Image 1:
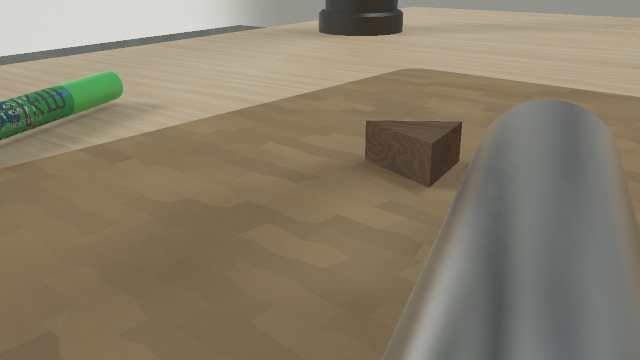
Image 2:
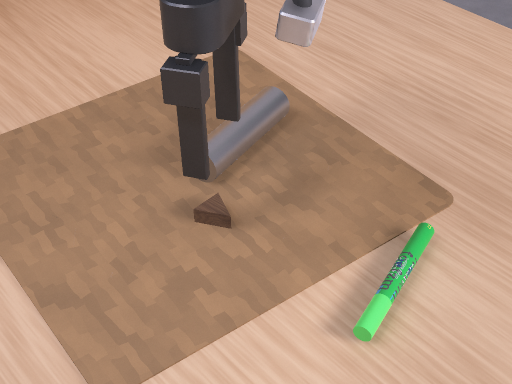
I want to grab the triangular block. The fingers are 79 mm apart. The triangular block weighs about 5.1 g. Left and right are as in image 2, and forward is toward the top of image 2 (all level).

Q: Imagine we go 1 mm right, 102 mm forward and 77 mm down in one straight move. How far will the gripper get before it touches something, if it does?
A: About 76 mm
